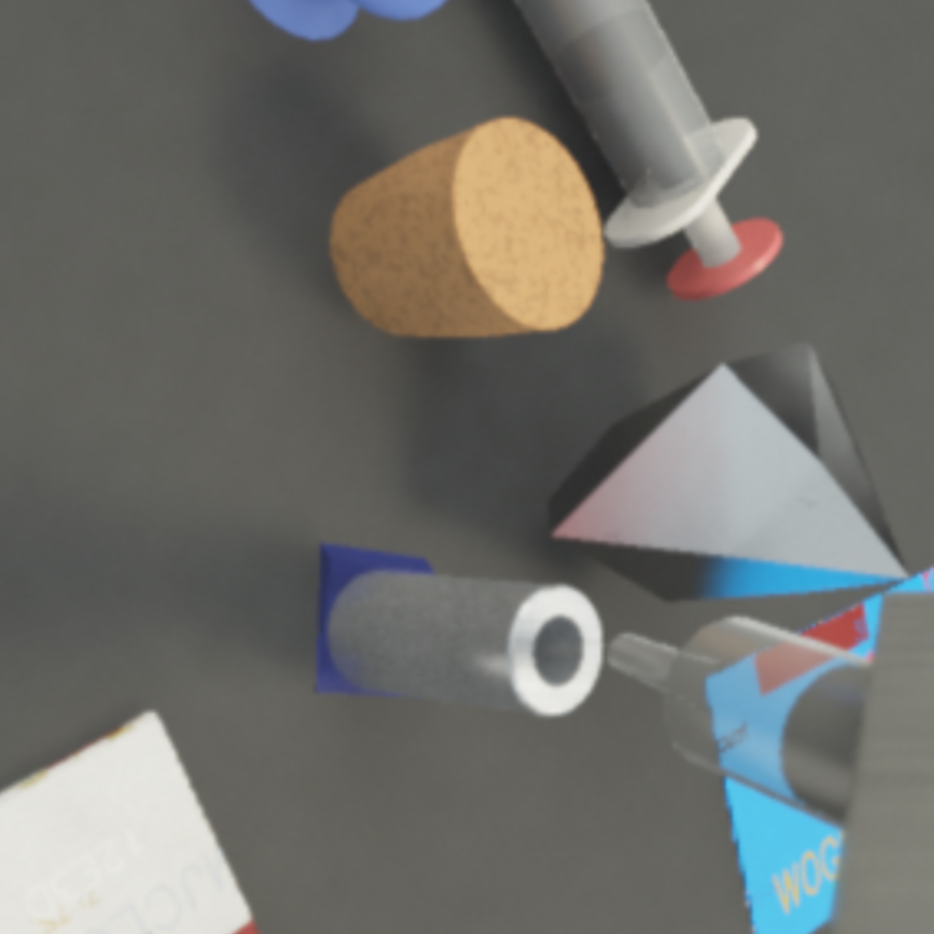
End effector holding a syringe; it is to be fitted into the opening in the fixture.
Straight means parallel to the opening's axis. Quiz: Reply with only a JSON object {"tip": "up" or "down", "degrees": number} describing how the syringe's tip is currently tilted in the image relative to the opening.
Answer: {"tip": "up", "degrees": 9}
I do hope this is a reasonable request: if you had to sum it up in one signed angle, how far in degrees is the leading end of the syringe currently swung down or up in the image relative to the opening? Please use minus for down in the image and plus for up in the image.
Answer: +9°
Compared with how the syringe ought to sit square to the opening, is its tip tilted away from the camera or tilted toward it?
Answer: Away from the camera
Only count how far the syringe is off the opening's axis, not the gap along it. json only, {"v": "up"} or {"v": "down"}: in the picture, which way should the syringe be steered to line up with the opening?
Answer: {"v": "down"}
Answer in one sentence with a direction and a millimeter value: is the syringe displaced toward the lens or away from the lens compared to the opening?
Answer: It is displaced 6.0 mm away from the lens.
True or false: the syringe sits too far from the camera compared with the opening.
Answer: True
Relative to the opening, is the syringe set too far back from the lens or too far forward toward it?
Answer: Too far back from the lens, 6.0 mm.
